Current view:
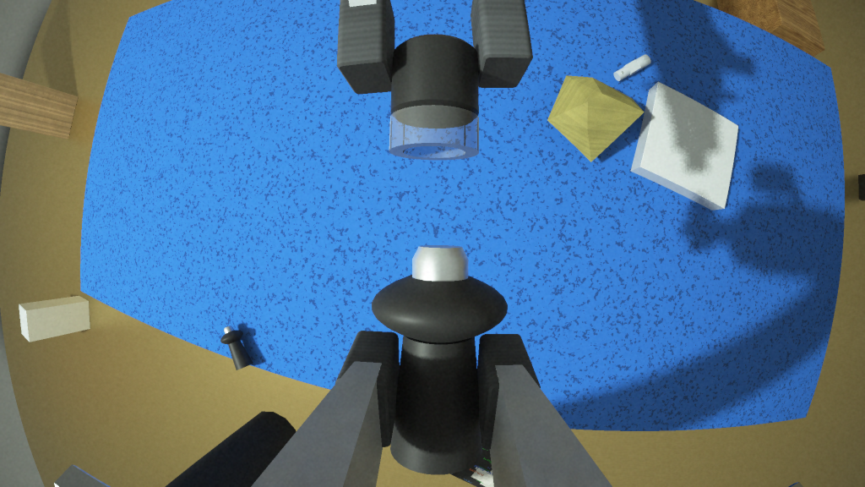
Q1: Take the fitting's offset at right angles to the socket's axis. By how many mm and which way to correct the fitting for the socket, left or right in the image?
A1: 1.7 mm left

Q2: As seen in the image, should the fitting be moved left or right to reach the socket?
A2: Left
